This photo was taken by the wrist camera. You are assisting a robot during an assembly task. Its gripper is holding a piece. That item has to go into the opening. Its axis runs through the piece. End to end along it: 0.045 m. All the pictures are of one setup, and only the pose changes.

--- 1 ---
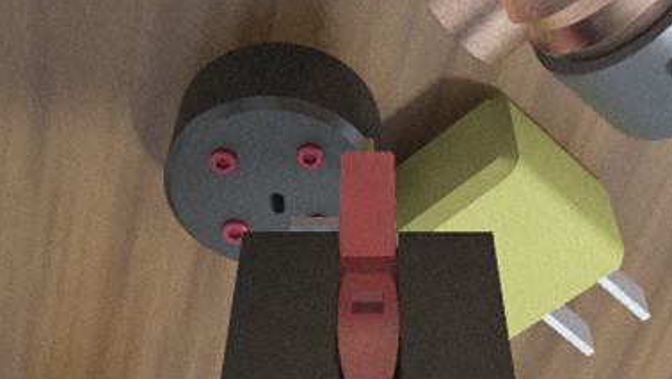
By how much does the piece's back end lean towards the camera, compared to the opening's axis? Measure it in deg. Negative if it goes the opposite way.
-2

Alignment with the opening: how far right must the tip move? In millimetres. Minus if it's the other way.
-13.7

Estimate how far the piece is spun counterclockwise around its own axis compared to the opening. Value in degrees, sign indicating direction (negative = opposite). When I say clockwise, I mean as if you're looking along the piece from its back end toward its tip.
-4

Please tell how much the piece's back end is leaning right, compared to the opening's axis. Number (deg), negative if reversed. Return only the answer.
0

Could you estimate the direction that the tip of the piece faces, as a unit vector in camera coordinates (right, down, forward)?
[0.00, -0.50, 0.86]

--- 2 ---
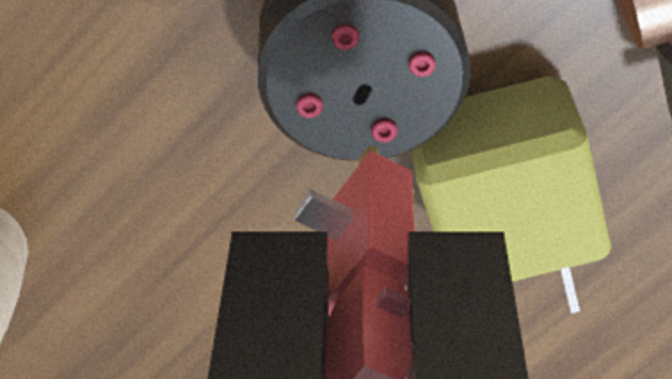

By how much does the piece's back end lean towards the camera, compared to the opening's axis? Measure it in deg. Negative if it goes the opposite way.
+2

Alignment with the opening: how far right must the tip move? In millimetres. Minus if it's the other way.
0.0

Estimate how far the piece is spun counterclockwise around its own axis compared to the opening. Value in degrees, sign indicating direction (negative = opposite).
-7

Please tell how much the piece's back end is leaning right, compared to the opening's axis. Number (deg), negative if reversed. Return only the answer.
-4

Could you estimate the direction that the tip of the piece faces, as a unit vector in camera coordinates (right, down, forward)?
[0.00, -0.45, 0.89]

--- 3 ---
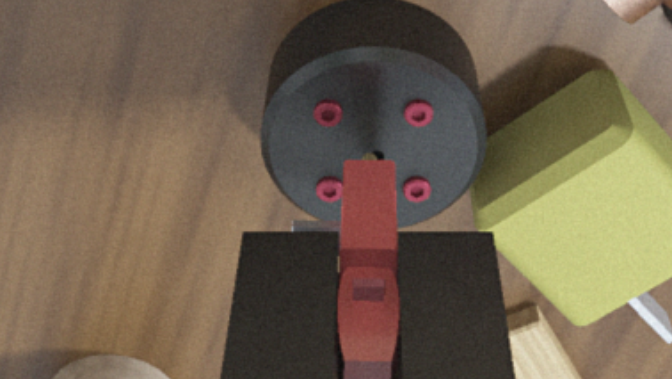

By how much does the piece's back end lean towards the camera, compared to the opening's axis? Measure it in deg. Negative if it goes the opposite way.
+4

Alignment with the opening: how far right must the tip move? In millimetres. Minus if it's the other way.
+1.2

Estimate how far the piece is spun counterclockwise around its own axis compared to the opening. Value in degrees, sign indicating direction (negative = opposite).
-1

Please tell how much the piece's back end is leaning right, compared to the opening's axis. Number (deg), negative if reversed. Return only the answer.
0

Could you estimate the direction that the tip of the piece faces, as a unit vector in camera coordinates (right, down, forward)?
[0.00, -0.39, 0.92]

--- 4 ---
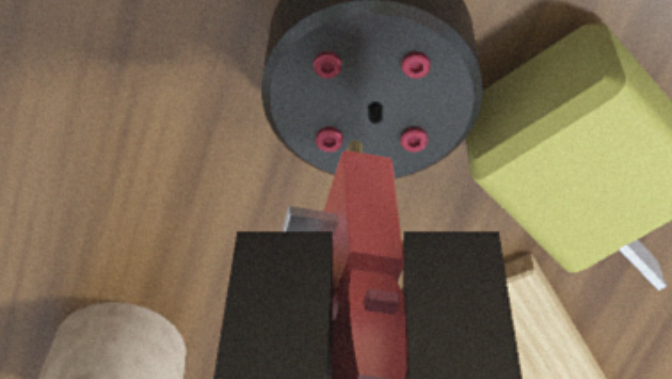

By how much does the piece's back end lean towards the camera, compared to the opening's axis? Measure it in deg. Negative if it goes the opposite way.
0

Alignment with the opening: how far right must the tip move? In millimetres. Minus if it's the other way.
+3.4

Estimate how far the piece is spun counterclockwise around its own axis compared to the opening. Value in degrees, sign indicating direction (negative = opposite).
-15

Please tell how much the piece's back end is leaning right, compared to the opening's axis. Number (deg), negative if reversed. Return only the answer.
+4

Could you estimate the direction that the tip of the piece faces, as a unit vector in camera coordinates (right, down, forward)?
[-0.06, -0.48, 0.87]

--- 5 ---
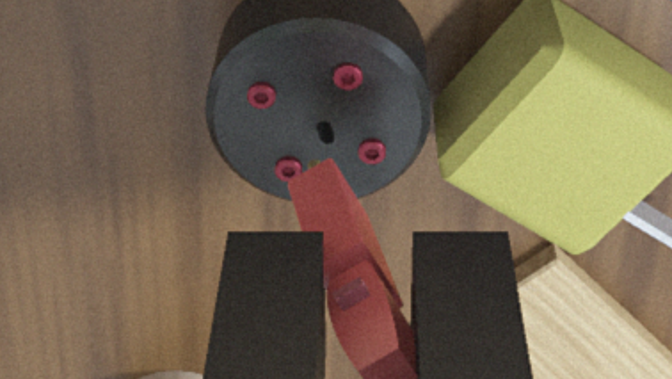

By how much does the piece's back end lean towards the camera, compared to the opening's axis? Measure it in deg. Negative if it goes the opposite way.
+6

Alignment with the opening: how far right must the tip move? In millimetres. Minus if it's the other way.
+0.9

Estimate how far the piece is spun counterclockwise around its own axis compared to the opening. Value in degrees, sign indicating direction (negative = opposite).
+11

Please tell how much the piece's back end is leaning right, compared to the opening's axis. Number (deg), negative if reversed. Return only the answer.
+13

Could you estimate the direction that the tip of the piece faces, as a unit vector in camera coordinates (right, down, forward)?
[-0.23, -0.36, 0.90]

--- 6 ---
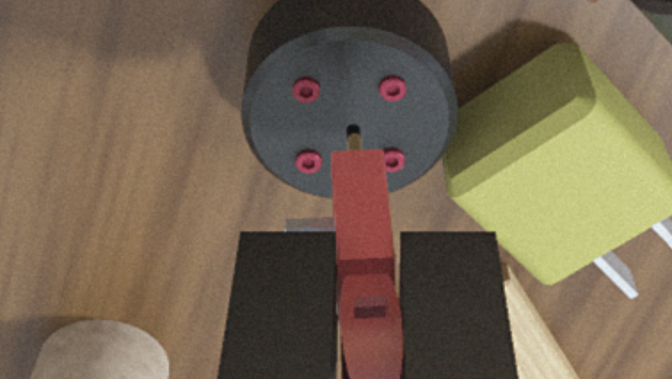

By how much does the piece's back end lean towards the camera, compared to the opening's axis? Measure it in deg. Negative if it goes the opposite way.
-3

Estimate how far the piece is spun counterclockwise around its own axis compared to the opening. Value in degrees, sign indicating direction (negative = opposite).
0

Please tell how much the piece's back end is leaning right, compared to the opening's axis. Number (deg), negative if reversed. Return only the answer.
+2

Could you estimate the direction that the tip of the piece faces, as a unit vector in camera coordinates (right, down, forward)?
[-0.07, -0.53, 0.84]

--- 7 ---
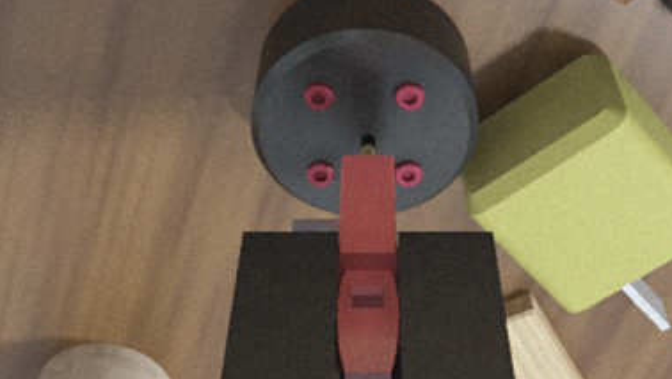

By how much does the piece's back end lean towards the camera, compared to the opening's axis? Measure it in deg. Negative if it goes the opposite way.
0

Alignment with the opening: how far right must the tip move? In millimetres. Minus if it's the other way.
0.0

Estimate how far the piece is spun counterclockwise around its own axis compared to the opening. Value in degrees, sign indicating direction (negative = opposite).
0

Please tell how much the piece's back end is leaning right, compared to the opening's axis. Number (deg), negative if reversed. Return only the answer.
0

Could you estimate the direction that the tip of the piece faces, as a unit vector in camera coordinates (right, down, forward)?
[0.00, -0.45, 0.89]

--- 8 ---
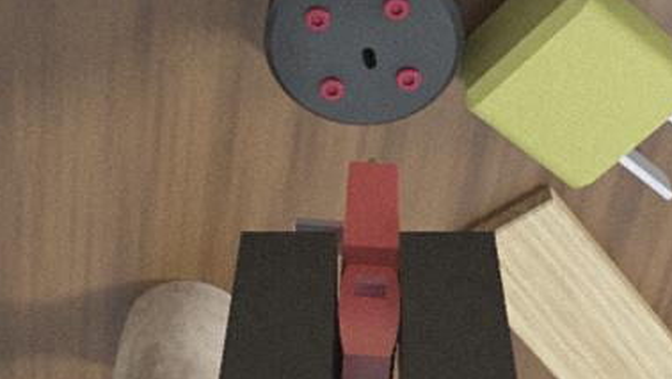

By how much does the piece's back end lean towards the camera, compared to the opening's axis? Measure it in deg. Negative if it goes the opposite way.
+5

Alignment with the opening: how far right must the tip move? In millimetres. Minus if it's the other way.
-0.6

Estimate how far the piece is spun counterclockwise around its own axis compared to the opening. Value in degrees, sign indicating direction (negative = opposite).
-13

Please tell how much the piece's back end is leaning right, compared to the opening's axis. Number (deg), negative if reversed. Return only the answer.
-1

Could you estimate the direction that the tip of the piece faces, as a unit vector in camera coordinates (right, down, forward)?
[0.02, -0.36, 0.93]
